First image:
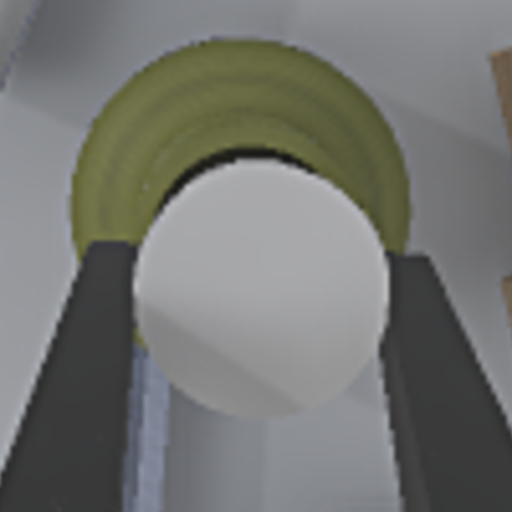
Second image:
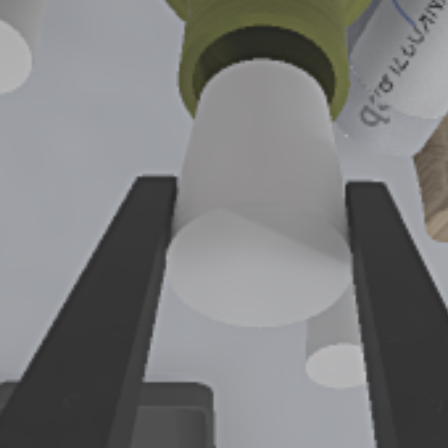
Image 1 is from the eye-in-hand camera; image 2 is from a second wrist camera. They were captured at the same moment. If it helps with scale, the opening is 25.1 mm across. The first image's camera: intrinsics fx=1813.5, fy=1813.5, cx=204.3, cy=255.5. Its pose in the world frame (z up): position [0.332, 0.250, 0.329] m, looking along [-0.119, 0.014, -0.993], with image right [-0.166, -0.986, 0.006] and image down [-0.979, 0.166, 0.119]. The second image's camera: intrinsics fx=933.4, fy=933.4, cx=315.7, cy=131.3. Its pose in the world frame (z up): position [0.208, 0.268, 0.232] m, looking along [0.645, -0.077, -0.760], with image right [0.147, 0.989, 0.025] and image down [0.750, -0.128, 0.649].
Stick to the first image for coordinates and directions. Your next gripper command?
It's lined up and straight, so guide it straight in.
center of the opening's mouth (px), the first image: [249, 245]
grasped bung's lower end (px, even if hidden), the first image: [251, 252]
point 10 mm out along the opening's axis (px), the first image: [252, 254]
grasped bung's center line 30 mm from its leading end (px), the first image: [260, 286]
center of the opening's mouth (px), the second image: [264, 84]
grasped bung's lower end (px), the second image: [263, 111]
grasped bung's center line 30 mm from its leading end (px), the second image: [260, 243]
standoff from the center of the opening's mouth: 7.5 mm
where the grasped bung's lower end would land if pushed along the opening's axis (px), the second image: [264, 84]
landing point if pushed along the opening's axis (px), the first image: [249, 245]
